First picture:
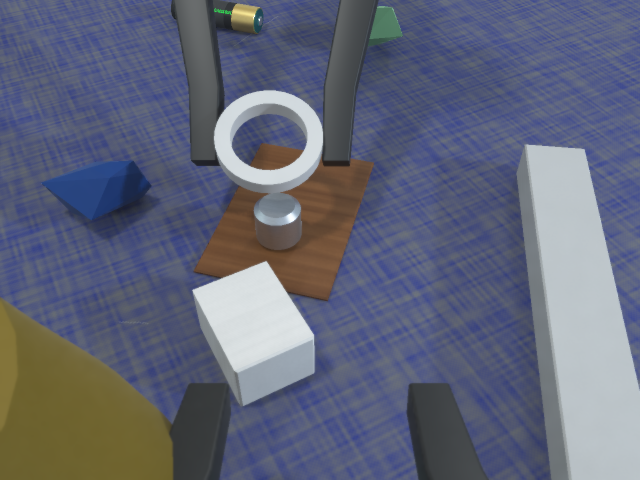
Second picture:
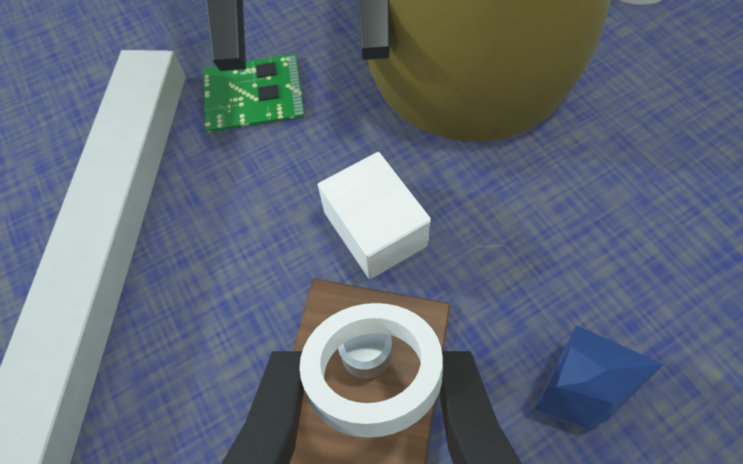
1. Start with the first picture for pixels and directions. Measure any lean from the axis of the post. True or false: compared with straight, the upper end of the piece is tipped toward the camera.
True
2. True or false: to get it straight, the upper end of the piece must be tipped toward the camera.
False
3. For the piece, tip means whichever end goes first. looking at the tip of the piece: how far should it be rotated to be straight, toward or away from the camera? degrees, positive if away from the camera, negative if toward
-21°
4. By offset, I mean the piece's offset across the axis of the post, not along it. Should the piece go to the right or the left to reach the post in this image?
The right
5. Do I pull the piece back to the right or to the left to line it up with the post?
right
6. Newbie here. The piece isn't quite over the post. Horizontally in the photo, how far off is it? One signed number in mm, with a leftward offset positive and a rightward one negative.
+1 mm
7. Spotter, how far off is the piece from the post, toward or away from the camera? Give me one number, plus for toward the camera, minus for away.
-15 mm
